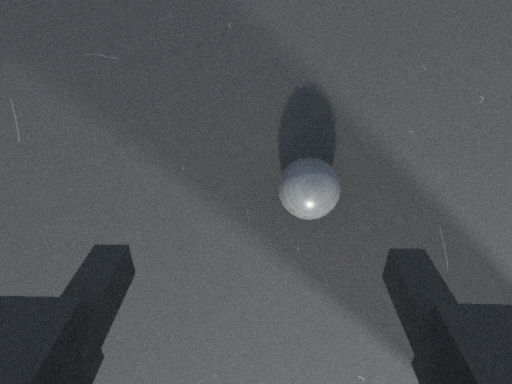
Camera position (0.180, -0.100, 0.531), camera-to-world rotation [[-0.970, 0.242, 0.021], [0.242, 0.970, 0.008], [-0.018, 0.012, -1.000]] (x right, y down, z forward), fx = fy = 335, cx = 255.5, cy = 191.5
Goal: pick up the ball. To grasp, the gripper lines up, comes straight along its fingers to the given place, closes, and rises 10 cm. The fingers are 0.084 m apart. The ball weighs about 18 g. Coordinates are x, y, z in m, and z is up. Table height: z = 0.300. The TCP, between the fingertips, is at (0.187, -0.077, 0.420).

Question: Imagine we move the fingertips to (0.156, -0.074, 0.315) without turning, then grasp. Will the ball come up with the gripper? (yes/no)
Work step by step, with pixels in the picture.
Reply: Open fingertips: (242, 217) and (373, 218)
Their height above the table: 0.015 m
Way in: clear.
The fingers overlap it by 0.009 m from their tips.
They meet a corner or a slope.
That's too steep for friction to hold.
Answer: no

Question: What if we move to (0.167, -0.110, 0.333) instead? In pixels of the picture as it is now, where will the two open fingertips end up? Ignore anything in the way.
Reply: (208, 164) and (351, 166)

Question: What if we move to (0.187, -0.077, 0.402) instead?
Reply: (150, 248) and (367, 251)

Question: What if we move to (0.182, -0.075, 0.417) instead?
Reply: (151, 259) and (398, 263)

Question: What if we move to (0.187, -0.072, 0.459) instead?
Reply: (70, 319) and (457, 326)
